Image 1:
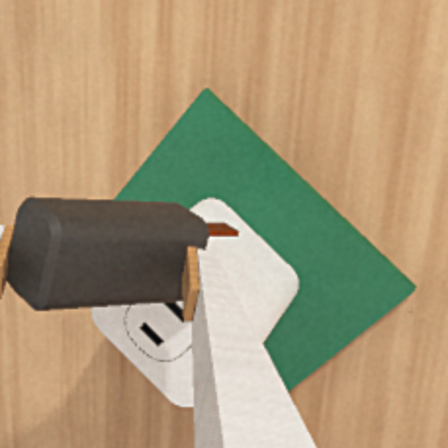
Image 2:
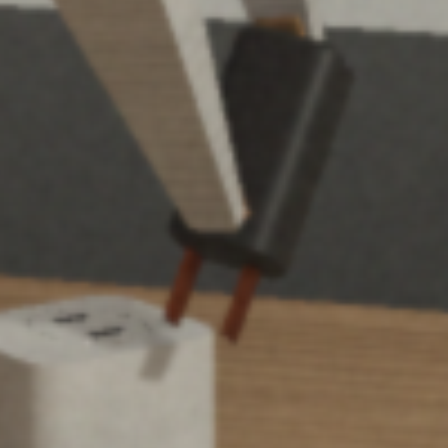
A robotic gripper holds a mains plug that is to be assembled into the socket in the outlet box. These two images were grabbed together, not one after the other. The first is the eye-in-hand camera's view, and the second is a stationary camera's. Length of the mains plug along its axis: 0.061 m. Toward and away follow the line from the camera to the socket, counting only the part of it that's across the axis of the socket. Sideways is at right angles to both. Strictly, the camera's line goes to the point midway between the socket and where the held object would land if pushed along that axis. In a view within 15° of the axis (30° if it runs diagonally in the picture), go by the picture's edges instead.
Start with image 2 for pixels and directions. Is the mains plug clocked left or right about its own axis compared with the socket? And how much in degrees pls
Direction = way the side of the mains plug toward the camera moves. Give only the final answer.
29° right
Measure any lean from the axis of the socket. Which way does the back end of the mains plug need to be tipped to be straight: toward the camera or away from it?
The back end needs to be tipped toward the camera.
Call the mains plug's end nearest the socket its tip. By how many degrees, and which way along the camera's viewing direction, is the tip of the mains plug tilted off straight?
24° toward the camera
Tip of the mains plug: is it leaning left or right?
Left.
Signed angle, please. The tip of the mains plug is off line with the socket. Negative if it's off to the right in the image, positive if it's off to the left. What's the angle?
19°
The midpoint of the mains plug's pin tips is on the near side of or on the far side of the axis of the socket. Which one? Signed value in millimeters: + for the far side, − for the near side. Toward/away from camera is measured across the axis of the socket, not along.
-27
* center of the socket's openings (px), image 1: [163, 322]
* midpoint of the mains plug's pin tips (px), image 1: [225, 251]
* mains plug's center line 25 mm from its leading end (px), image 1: [153, 252]
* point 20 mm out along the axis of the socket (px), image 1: [135, 351]
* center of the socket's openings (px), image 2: [88, 325]
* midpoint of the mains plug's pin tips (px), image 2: [199, 331]
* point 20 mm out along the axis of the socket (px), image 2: [87, 231]
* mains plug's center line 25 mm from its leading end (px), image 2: [240, 213]
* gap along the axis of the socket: 6 mm
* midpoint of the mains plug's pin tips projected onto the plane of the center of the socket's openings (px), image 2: [198, 363]
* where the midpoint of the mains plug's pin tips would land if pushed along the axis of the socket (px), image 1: [233, 243]
